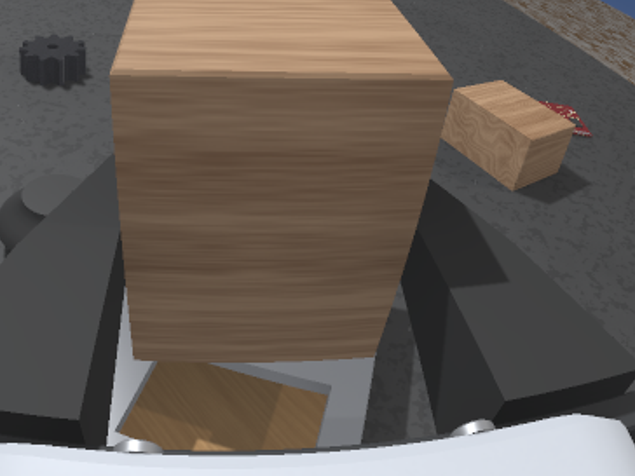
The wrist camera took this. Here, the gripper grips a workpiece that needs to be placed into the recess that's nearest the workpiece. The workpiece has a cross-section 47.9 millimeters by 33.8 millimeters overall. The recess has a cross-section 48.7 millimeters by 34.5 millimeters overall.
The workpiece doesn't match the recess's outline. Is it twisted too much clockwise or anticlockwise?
anticlockwise
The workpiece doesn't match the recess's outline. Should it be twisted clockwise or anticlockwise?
clockwise
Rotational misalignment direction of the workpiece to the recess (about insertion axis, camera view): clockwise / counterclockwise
counterclockwise
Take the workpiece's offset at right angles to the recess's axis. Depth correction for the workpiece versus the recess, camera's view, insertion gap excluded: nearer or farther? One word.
nearer
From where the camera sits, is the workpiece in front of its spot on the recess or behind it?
behind
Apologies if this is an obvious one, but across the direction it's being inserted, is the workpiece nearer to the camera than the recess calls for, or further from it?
further
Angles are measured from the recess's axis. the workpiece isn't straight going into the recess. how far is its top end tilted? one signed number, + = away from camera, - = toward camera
-2.4°
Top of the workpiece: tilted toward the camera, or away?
Toward
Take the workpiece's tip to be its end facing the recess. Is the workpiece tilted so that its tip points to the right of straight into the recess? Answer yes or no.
yes
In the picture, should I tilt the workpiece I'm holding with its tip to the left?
Yes
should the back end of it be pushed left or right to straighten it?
right
